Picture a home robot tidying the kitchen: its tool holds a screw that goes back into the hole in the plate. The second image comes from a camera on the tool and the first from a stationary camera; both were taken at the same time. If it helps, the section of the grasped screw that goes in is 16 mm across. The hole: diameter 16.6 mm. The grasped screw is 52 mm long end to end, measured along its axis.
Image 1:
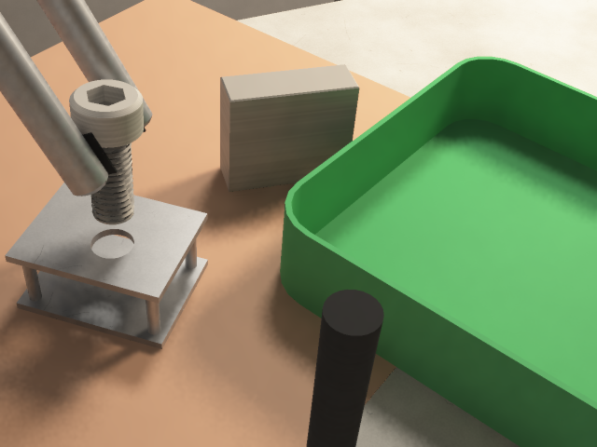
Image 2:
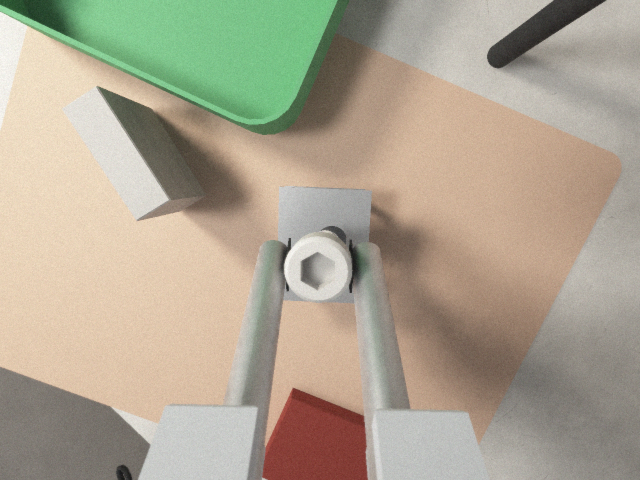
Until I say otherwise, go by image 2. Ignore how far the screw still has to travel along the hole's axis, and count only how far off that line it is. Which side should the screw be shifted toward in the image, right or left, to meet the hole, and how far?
Right, 3.3 mm
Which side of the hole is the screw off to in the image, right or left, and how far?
Left, 3.3 mm
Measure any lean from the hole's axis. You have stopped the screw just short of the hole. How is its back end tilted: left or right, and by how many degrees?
Left, 4.0°
